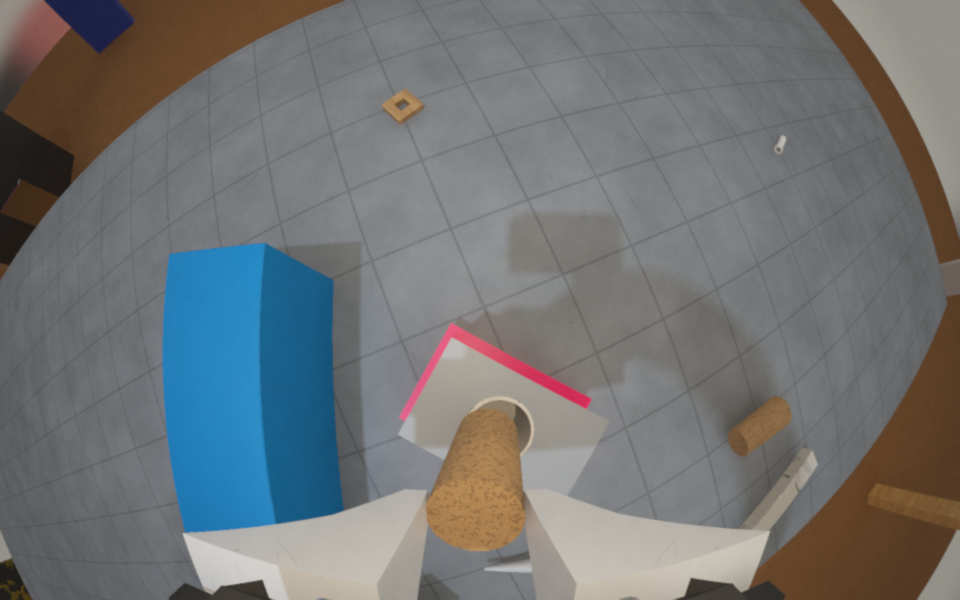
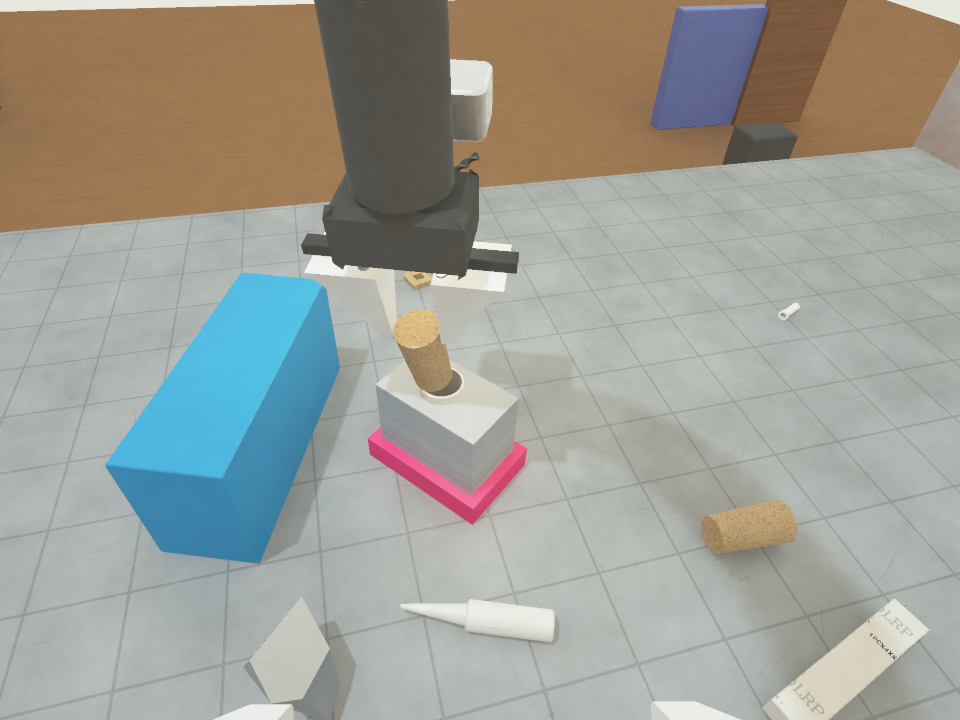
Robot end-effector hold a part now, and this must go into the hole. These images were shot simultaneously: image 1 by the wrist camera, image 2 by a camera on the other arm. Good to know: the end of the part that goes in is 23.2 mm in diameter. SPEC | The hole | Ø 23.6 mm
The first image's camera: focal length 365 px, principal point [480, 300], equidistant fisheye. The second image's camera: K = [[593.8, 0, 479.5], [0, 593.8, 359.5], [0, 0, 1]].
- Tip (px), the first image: [487, 435]
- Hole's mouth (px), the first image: [499, 431]
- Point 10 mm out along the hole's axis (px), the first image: [501, 437]
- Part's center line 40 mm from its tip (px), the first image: [476, 505]
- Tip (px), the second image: [433, 375]
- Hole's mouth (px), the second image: [441, 381]
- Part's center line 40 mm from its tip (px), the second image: [419, 334]
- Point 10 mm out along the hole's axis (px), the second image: [441, 369]
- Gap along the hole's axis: 4.4 mm
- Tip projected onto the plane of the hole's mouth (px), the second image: [433, 381]
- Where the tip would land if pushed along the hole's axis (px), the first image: [487, 432]

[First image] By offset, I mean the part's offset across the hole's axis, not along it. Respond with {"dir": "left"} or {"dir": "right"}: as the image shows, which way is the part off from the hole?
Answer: {"dir": "left"}

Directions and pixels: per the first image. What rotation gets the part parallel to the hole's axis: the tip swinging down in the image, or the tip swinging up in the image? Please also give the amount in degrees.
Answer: Down, 14.3°

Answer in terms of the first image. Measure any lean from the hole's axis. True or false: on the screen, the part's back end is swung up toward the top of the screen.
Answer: False

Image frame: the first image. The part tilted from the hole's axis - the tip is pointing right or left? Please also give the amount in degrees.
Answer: Right, 6.7°

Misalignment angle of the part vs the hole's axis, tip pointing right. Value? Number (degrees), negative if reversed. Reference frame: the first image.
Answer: 6.7

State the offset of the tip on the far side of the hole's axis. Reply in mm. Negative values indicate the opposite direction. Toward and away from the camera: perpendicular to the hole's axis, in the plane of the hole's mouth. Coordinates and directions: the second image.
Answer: 0.5
